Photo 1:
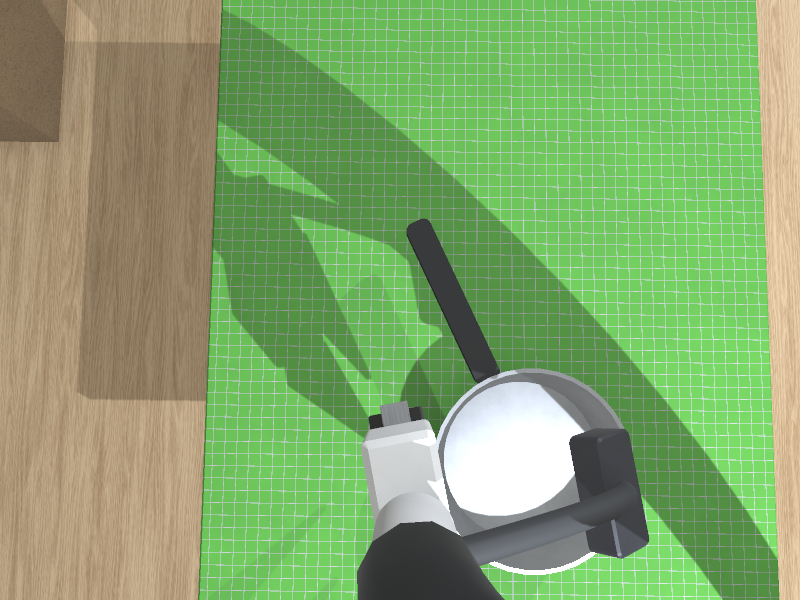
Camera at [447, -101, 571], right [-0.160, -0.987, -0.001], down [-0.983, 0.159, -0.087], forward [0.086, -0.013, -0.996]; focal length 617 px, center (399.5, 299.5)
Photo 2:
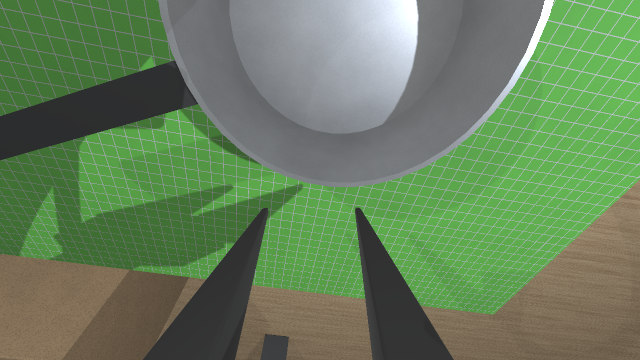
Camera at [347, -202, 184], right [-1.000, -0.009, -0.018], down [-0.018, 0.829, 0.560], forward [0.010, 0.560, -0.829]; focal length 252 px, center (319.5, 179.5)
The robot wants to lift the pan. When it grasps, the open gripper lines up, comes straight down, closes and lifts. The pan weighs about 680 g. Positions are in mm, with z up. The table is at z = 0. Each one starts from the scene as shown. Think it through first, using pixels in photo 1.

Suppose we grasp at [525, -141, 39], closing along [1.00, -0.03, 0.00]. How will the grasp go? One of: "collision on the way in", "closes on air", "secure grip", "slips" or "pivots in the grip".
Open fingertips: [426, 225] and [435, 289]
Their height above the table: 39 mm
Way in: a finger hits the pan at [429, 222].
Answer: collision on the way in

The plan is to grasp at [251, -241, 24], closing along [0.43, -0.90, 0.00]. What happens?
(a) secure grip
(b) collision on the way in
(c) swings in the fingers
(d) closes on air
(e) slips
Open fingertips: [570, 572] and [624, 533]
Their height above the table: 24 mm
Way in: clear.
Between the pads: nothing. They close 12 mm to the side of it.
Answer: d
